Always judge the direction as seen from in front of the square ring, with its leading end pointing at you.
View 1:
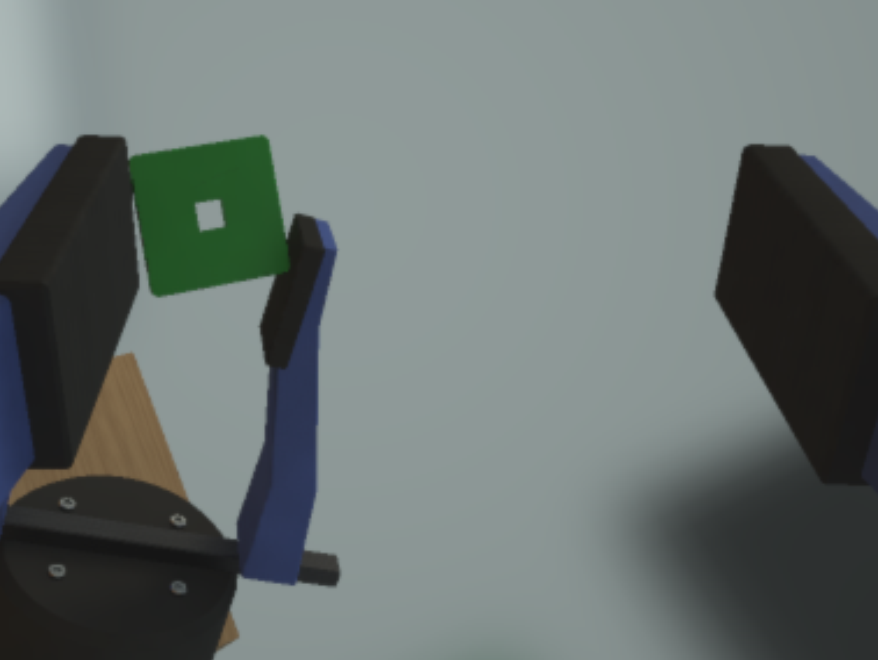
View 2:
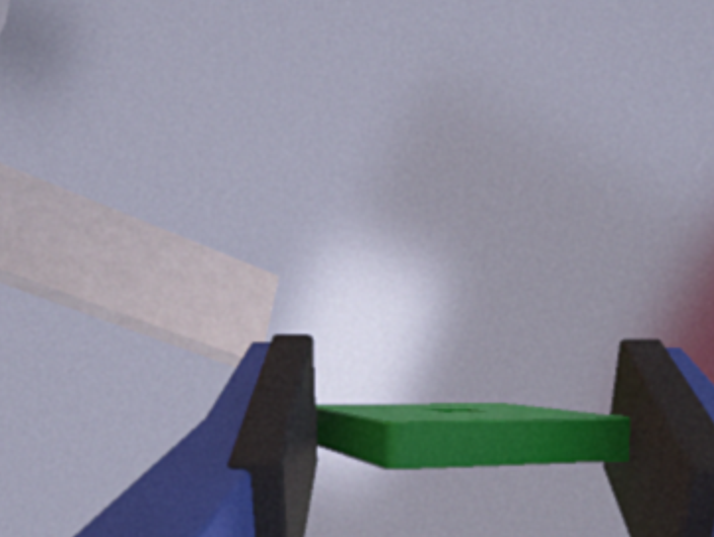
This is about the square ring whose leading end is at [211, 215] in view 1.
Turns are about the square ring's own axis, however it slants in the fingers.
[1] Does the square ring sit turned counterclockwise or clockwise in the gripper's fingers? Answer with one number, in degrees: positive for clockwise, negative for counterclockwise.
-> -23
